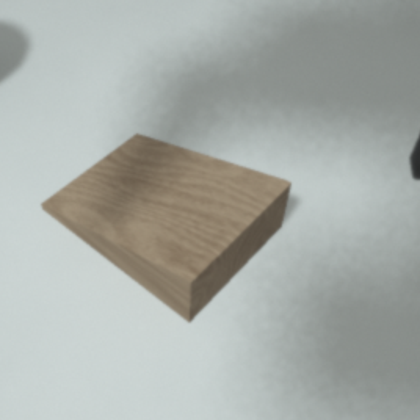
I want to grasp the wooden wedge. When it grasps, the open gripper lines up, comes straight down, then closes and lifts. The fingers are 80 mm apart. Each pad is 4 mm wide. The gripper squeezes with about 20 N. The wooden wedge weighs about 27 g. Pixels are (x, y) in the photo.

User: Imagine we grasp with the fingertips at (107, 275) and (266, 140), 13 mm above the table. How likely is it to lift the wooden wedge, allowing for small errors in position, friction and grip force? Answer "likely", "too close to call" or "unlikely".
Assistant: likely
